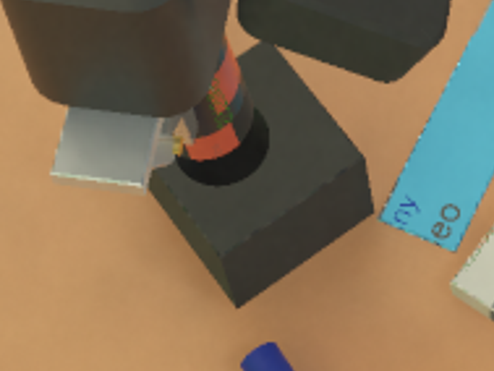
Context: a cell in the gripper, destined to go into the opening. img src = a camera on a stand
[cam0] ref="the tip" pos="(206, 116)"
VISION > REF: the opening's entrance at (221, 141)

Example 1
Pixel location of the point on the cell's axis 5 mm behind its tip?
(202, 108)

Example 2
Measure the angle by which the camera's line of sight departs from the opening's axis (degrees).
26.1 deg

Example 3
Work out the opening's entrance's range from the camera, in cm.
64.1 cm

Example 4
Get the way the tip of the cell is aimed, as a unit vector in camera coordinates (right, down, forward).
[0.09, 0.54, 0.84]

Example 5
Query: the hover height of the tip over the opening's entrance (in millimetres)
30 mm

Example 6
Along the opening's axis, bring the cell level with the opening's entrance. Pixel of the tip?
(220, 163)

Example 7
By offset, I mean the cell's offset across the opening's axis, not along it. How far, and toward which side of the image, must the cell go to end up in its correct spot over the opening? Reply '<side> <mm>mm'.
right 2mm

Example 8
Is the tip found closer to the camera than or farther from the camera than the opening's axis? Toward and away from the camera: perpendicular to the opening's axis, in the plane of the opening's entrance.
closer

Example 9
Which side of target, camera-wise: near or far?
Near.

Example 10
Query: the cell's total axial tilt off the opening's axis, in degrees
3.7 deg
